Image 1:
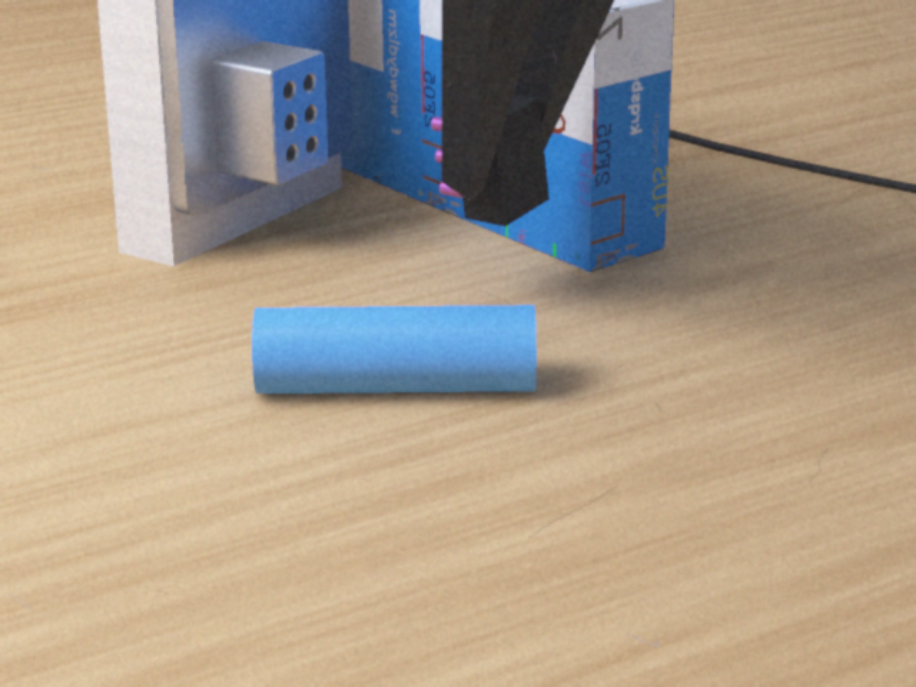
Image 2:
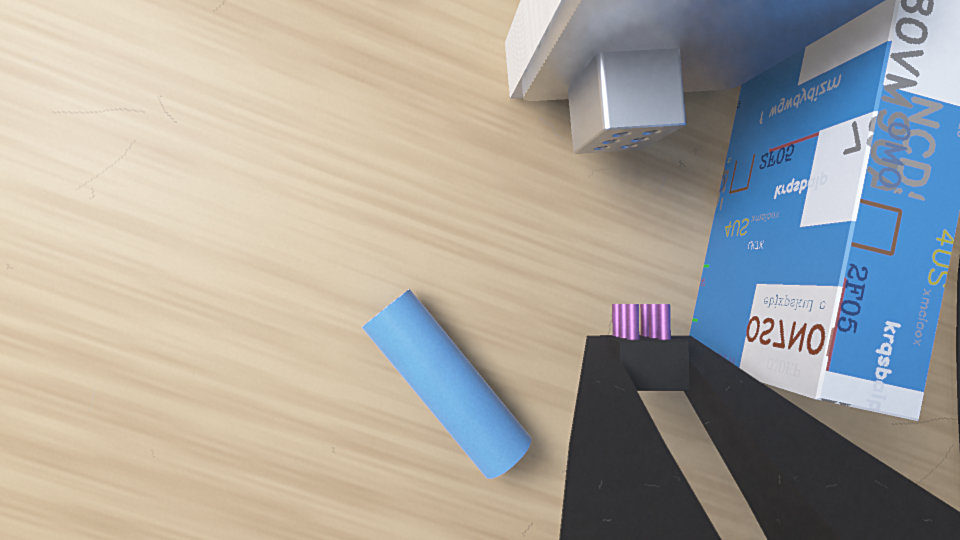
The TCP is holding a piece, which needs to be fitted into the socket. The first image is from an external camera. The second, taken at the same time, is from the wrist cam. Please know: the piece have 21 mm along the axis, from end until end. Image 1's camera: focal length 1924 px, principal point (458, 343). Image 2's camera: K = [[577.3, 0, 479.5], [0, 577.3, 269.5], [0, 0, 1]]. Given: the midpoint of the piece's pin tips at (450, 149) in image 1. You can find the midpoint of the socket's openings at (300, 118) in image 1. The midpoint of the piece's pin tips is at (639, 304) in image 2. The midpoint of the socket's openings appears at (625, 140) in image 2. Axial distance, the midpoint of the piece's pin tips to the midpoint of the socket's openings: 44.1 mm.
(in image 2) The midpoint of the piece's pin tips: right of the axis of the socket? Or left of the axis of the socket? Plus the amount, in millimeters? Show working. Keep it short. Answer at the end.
Leading end at (639, 304), socket at (625, 140)
Gap along the axis ≈ 44.1 mm
Pushed straight in, it lands at (625, 141)
Its miss has a component of 0.5 px left
Scale that way ≈ 3.85 px/mm
Offset = 0.5 / 3.85 = 0.1 mm
=> Left, 0.1 mm
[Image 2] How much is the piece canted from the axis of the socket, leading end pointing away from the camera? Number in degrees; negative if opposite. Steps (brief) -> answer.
Leading end at (639, 304)
20 mm back along its center line: (640, 379)
If it were straight, that would be at (646, 377)
The difference has a component of 1.3 px towards the camera
At about 0.77 px/mm, that's 1.3 / 0.77 = 1.7 mm
Its back end leans asin(1.7 / 20) = 5° that way, so its leading end points away from the camera
=> 5
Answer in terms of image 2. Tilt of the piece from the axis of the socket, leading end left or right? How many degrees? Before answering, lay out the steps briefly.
Leading end at (639, 304)
20 mm back along its center line: (640, 379)
If it were straight, that would be at (646, 377)
The difference has a component of 5.3 px left
At about 3.86 px/mm, that's 5.3 / 3.86 = 1.4 mm
Its back end leans asin(1.4 / 20) = 4° that way, so its leading end points right
=> Right, 4 degrees
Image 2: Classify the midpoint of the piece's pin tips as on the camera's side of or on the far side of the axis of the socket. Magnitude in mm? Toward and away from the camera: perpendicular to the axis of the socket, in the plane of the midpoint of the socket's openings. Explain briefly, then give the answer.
Image 2: leading end at (639, 304), socket at (625, 140)
Image 1: leading end at (450, 149), socket at (300, 118)
Let g be the gap along the axis, d the offset away from image 2's camera, and s the offset to the right in image 2
s ≈ -0.1 mm
In image 2 it looks 43.4 mm out along the axis: 0.98 g + 0.19 d = 43.4
In image 1 it looks 0.3 mm across the axis (down is positive): 0.74 d - 0.68 s = 0.3
Solving: g = 44.2 mm, d = 0.3 mm
=> Far side, 0.3 mm
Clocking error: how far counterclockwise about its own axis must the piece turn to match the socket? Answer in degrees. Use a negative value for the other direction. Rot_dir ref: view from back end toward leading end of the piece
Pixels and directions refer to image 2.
-6
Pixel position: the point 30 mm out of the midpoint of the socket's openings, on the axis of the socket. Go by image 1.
(400, 138)
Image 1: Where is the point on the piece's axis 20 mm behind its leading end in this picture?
(518, 161)
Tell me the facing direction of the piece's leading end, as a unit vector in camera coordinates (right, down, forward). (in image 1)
[-0.78, -0.20, 0.60]
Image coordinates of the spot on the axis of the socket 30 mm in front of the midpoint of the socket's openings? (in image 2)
(635, 251)
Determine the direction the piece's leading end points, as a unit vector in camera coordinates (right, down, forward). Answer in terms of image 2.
[0.00, -1.00, 0.06]
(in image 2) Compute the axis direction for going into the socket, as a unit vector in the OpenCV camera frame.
[-0.09, -1.00, 0.00]
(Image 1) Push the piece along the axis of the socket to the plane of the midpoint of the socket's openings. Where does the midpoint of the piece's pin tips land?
(301, 119)
